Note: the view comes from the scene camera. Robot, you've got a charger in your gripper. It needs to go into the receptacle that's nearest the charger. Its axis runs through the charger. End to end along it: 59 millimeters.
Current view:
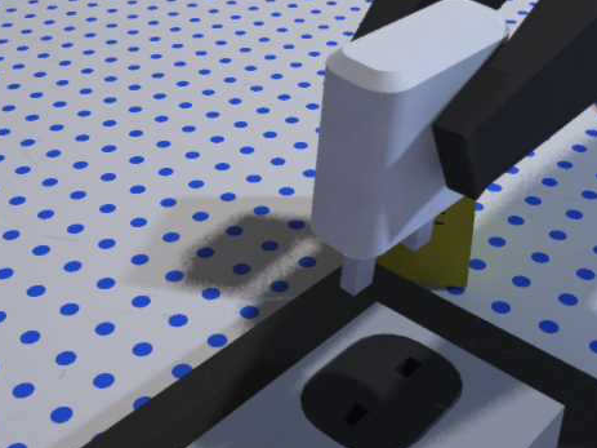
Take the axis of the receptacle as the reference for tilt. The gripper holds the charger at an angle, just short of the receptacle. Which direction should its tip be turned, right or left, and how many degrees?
Right, 5 degrees

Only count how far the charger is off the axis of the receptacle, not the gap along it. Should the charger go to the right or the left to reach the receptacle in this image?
The right

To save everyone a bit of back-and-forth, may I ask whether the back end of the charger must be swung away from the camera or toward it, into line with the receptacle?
Away

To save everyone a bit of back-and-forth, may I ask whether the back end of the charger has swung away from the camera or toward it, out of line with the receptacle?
Toward

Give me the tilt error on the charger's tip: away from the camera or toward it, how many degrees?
Away from the camera, 3°
